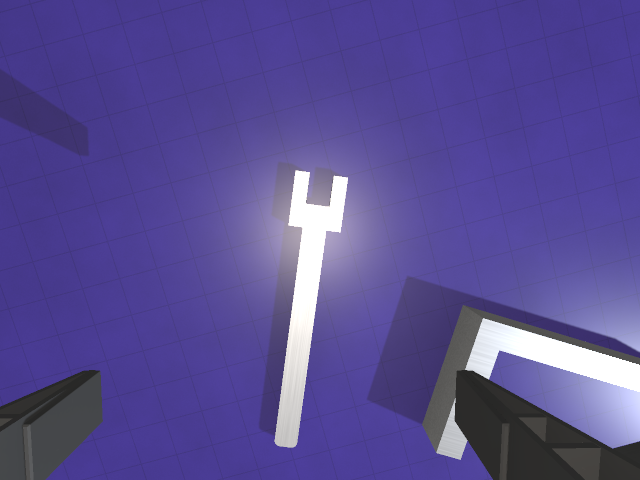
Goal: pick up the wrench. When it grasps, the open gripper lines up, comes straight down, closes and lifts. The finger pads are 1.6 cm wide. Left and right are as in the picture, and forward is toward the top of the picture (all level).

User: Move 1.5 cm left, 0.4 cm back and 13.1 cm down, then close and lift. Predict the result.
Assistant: It's held firmly, and lifts cleanly.

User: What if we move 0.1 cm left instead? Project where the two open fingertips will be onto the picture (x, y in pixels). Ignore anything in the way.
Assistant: (98, 395) and (450, 395)

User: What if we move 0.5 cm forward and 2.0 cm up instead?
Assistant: (54, 415) and (484, 414)
